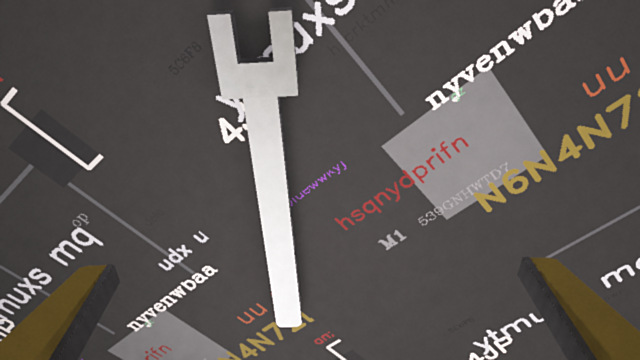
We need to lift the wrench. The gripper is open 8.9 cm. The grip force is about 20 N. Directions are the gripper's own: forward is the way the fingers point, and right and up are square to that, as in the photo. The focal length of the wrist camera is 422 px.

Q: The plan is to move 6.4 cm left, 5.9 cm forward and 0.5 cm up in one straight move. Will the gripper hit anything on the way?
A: No.

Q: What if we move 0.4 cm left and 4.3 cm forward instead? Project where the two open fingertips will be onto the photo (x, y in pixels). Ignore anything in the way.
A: (160, 175) and (448, 170)

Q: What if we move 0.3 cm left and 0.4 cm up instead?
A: (97, 259) and (507, 251)

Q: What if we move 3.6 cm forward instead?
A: (167, 186) and (467, 181)

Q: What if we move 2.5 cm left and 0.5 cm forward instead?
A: (16, 258) and (400, 251)

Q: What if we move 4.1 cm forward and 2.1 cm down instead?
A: (184, 233) and (452, 228)

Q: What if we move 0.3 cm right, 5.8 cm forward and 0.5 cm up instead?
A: (193, 138) and (459, 134)
